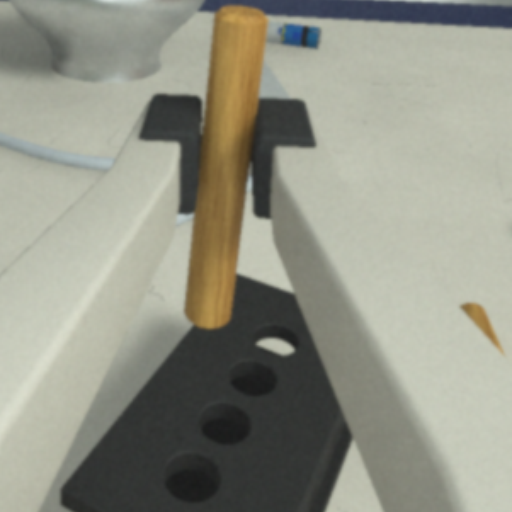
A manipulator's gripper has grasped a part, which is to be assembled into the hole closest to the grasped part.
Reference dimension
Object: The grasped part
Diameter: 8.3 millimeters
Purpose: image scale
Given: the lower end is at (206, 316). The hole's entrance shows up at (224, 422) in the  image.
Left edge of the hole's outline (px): (199, 419)
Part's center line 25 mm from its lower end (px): (221, 191)
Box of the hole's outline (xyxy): [199, 402, 250, 443]
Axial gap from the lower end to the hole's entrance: 0.023 m
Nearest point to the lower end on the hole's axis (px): (232, 318)
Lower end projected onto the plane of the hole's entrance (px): (200, 420)
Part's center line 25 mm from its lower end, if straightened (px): (214, 190)
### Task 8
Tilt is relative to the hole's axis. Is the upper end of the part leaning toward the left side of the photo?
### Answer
No
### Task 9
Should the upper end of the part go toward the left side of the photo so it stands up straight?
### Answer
Yes
